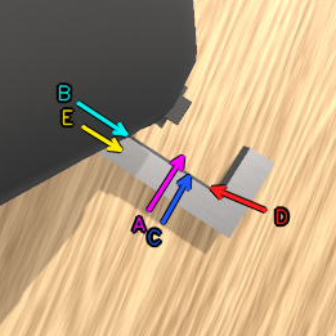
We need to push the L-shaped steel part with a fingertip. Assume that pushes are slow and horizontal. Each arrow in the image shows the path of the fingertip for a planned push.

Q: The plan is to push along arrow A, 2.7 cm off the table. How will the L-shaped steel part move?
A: It slides, and turns clockwise by about 25° (seen from above).

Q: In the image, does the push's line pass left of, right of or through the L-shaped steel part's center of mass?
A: Left of it

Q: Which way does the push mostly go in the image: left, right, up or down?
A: up

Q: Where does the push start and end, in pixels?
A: From [148, 209] to [182, 157]
